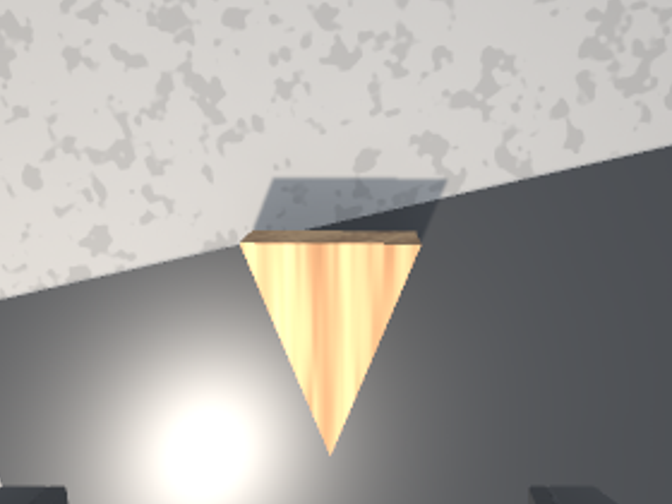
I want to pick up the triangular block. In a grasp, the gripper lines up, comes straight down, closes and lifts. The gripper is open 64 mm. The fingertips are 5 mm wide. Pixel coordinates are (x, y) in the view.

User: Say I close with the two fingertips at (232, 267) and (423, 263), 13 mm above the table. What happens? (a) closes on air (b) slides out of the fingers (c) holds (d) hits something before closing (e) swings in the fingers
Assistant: c
